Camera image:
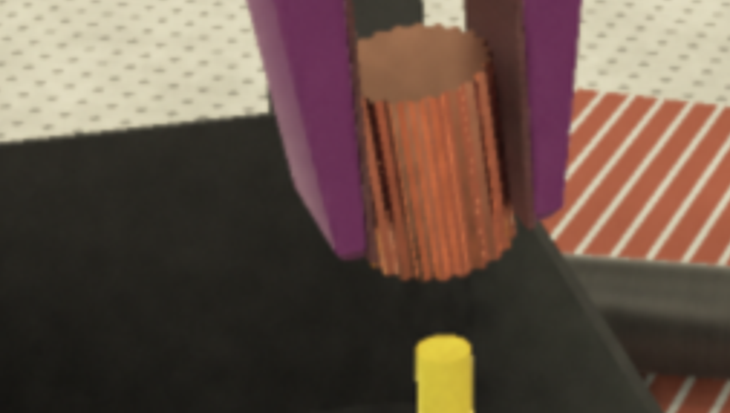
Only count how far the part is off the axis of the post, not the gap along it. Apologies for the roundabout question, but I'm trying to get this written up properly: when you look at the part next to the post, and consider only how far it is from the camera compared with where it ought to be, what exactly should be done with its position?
Move it closer to the camera

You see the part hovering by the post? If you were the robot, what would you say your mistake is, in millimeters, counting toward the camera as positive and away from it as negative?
-1.9 mm

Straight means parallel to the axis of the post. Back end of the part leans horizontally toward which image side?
Left

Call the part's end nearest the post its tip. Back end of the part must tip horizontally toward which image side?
Right

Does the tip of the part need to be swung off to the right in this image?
No.

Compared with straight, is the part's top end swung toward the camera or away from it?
The top end is swung toward the camera.
